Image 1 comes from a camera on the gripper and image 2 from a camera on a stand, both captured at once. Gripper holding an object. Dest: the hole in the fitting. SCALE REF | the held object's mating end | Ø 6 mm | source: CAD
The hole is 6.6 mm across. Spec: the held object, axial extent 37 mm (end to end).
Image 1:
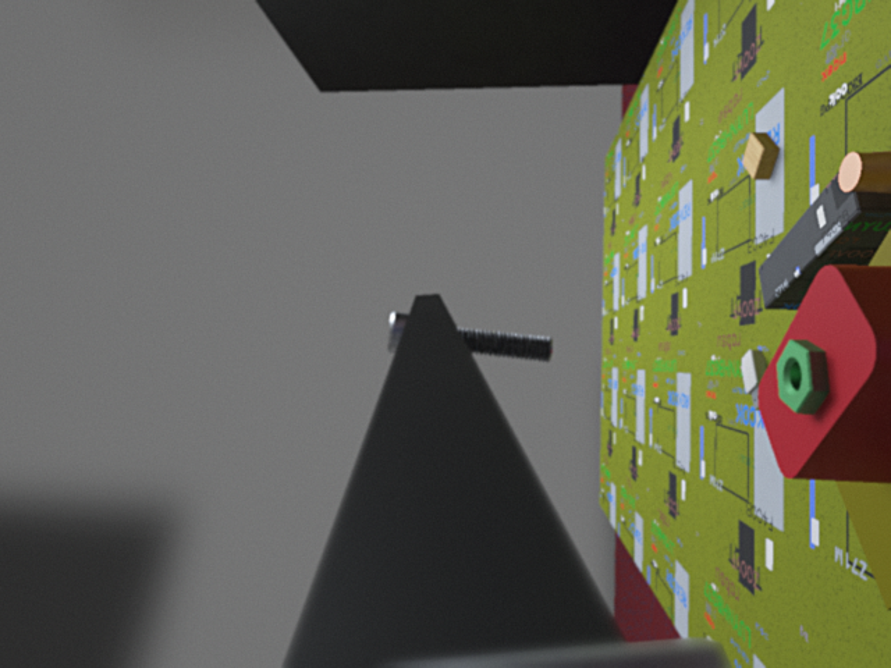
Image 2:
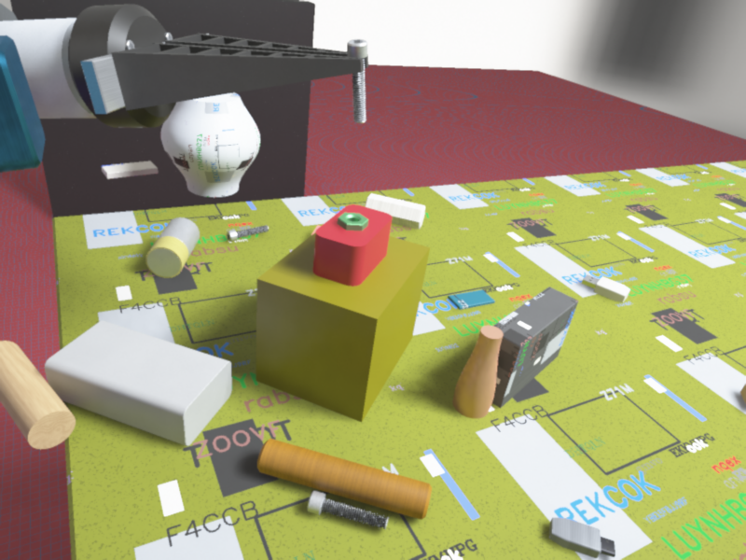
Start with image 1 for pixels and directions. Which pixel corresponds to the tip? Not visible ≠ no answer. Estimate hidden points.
(549, 349)
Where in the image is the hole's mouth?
(792, 376)
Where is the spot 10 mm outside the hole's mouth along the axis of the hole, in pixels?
(745, 374)
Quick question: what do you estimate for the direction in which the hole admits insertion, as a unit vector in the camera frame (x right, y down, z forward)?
[0.99, 0.02, -0.11]
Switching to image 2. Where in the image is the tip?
(359, 120)
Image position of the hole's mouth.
(353, 218)
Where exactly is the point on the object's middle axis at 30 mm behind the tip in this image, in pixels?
(357, 56)
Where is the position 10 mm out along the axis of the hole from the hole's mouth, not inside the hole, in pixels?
(355, 201)
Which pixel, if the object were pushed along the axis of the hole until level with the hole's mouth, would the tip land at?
(348, 222)
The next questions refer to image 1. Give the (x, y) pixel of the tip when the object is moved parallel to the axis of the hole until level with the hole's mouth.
(802, 356)
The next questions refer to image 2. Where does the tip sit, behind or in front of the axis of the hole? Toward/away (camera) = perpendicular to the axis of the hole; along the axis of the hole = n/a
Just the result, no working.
in front
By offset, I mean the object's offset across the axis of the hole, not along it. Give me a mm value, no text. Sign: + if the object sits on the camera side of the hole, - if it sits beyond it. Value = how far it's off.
6.0
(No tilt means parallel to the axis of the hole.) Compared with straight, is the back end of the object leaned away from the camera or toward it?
Toward the camera
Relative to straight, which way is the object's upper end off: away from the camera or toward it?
Its upper end is off toward the camera.
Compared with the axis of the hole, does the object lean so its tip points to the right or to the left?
right
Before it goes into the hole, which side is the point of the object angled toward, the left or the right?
It's angled toward the right.
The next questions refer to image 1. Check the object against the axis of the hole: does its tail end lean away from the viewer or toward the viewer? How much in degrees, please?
toward, 11°
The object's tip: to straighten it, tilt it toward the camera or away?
Toward, by 11°.
